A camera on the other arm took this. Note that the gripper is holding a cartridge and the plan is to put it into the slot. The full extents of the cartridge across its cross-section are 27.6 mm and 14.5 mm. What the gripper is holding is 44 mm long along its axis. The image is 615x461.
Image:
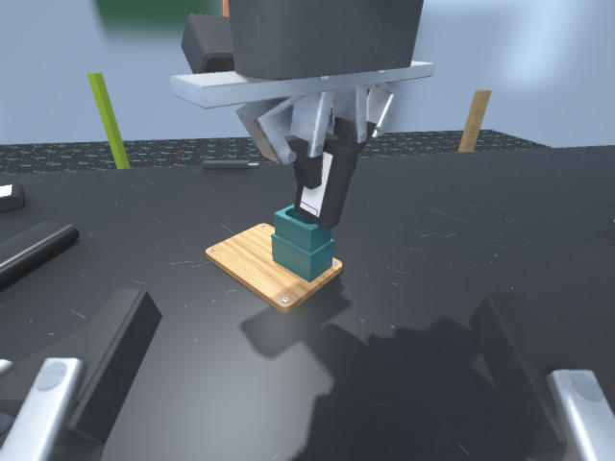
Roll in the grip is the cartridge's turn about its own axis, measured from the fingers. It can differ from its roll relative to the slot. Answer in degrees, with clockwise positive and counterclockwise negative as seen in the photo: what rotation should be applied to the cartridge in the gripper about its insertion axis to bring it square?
+8°

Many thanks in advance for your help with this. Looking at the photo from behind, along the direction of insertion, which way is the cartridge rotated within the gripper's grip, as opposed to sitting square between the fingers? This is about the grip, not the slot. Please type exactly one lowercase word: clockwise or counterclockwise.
counterclockwise

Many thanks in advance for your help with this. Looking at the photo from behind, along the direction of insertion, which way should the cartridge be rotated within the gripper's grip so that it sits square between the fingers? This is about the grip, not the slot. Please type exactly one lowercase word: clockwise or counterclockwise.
clockwise

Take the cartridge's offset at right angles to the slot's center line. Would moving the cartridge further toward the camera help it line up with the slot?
No

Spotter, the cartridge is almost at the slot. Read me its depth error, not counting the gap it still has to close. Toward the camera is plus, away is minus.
+38.9 mm

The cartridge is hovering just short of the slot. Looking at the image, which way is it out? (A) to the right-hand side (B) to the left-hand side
A

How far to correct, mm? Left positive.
8.2 mm

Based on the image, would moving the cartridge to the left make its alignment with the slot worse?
No

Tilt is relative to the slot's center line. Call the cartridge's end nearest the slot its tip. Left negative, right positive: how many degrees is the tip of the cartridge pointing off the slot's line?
-9°

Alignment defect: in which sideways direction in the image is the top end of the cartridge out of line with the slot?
Right

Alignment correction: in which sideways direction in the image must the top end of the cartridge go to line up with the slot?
Left
